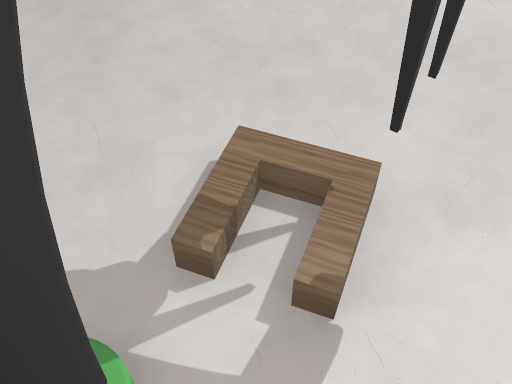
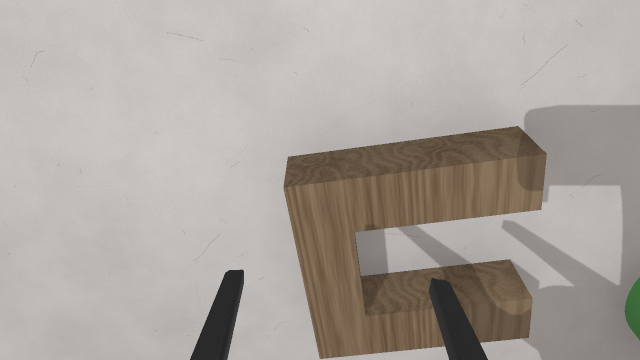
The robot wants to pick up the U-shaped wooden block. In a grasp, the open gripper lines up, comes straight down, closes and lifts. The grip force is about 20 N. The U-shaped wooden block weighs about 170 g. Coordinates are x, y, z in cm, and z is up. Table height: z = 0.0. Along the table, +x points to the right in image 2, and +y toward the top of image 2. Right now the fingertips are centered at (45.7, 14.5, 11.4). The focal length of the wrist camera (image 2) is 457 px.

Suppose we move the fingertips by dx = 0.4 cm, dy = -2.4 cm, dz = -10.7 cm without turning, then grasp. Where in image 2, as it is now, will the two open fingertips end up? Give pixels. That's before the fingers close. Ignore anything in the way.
(286, 175) and (390, 181)

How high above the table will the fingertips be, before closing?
0.7 cm

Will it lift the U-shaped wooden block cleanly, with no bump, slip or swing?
No

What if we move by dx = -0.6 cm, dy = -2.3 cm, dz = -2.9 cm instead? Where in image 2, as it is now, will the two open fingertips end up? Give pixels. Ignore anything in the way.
(243, 272) and (389, 279)

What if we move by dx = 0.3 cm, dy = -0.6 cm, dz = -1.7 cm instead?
(262, 256) and (425, 264)

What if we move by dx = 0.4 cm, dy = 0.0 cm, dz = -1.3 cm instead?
(264, 249) and (435, 257)
